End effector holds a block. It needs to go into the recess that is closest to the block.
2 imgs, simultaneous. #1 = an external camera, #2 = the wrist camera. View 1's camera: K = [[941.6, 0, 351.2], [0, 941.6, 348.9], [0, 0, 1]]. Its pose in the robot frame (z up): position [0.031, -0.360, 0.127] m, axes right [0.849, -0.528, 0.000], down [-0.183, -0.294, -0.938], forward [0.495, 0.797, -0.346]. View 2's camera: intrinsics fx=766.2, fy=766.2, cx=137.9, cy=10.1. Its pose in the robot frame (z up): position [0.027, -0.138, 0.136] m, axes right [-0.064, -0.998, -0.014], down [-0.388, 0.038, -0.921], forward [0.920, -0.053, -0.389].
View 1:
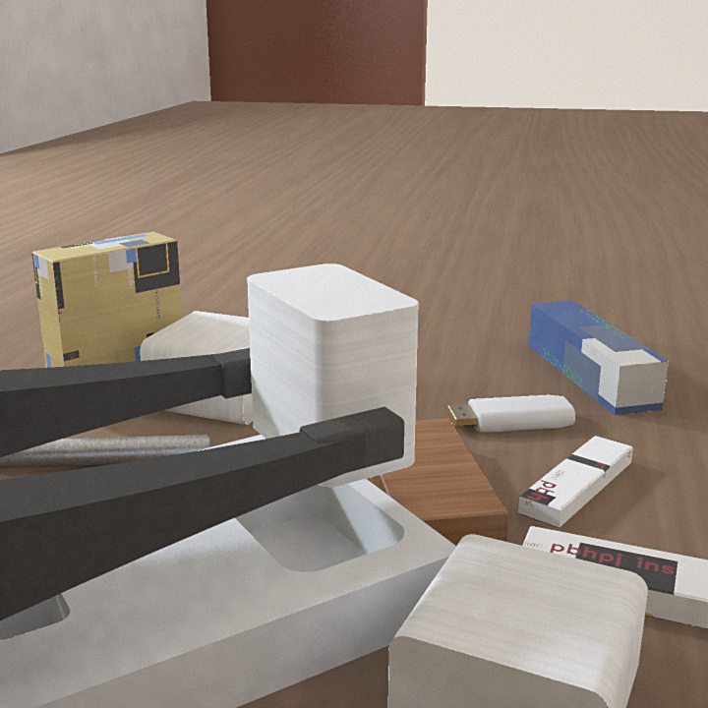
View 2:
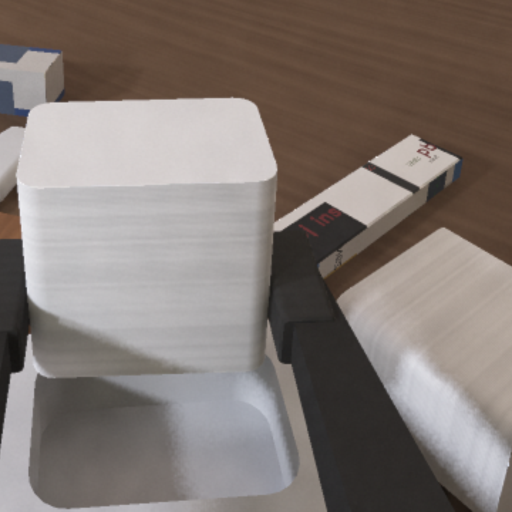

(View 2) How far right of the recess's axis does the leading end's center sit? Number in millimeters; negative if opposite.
-2.6
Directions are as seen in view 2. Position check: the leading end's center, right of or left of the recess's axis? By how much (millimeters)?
2.6 mm left
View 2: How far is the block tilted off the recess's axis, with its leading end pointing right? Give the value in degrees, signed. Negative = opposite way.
0
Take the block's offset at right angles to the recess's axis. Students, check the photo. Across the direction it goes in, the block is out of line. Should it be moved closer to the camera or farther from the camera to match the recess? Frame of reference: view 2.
Closer
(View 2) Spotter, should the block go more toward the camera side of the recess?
Yes
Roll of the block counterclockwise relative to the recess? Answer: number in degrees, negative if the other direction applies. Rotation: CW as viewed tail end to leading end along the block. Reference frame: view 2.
-2
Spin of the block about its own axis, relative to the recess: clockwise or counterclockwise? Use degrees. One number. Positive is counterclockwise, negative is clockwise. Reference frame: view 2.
-2
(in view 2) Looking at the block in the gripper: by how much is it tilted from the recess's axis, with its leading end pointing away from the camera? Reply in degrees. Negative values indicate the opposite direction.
0
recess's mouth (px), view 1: (306, 512)
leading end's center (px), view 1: (330, 442)
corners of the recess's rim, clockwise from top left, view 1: (206, 489), (316, 458), (416, 537), (294, 579)
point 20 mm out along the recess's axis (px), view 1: (305, 450)
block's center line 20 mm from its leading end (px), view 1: (330, 378)
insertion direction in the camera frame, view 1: [0.00, 0.94, 0.35]
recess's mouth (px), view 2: (160, 416)
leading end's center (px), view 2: (147, 317)
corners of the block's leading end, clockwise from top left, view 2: (44, 272), (245, 266), (268, 371), (31, 379)
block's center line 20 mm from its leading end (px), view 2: (146, 245)
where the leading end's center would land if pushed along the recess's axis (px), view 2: (148, 381)
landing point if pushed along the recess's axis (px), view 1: (331, 500)
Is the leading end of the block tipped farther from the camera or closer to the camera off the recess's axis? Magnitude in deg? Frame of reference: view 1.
0 degrees
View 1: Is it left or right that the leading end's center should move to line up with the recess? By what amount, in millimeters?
7.2 mm left
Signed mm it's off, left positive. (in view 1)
-7.2 mm
